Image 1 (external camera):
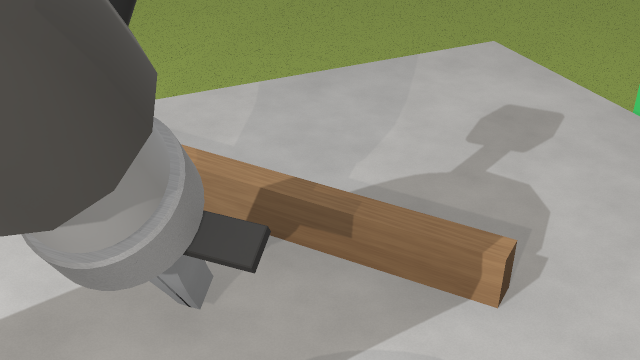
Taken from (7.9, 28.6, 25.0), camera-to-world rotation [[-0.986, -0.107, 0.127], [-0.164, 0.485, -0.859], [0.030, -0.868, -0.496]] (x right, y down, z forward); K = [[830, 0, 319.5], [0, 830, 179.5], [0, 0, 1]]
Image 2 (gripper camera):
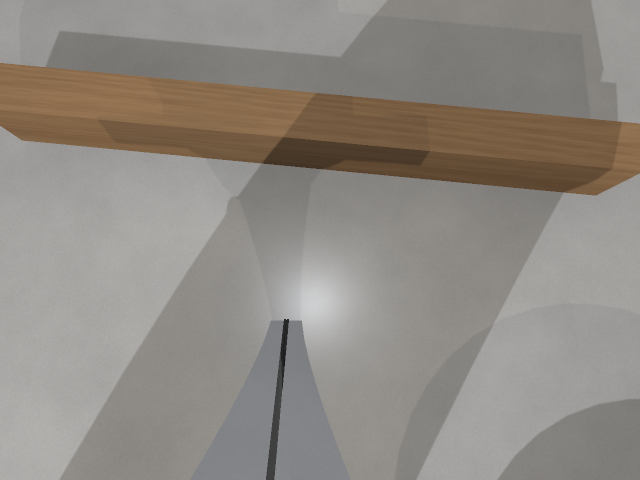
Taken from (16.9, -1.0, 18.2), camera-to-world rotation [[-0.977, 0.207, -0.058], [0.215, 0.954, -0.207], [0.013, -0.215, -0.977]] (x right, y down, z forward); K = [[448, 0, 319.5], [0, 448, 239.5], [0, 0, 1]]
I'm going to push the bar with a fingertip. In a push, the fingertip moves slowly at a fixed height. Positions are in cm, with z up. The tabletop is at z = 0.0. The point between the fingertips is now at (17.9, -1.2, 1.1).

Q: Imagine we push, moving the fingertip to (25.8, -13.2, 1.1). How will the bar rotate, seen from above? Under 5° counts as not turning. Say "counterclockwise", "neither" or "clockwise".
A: clockwise

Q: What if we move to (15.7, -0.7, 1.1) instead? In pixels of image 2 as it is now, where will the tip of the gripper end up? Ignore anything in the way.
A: (347, 338)

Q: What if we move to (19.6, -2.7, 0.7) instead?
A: (236, 310)

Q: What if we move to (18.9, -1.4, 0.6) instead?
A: (260, 338)

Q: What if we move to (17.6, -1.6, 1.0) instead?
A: (293, 325)

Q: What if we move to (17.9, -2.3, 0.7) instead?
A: (282, 309)
